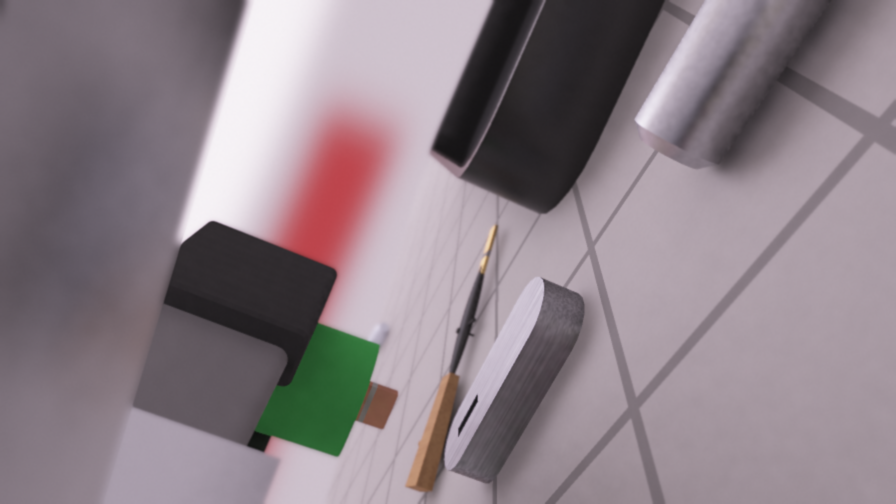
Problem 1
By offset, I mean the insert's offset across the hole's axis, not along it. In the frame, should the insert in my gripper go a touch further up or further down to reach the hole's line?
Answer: up

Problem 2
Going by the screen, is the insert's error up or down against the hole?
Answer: The error is down on the screen.

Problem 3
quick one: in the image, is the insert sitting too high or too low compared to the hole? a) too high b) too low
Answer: b
